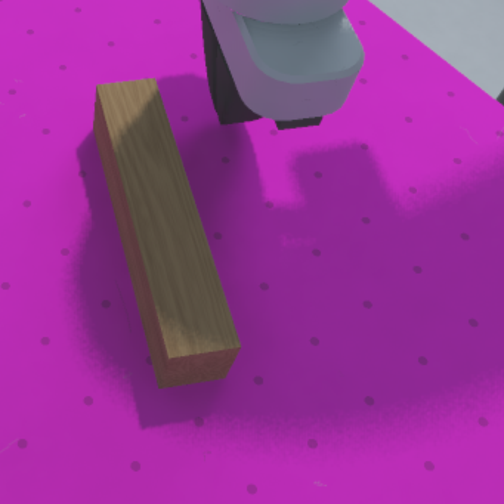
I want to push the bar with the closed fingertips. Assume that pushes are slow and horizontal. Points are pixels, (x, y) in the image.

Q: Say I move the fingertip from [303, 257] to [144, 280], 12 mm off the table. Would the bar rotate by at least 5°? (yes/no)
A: yes

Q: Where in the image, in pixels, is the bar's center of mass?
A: [156, 222]

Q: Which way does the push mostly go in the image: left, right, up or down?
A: left
